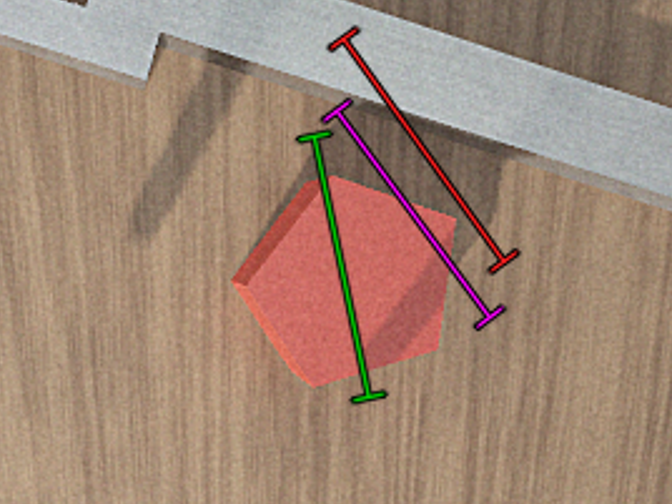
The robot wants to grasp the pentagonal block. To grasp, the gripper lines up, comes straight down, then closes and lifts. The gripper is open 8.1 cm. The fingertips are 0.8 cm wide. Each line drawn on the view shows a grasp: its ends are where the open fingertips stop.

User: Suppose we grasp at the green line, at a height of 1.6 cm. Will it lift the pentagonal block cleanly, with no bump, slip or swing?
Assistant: Yes.
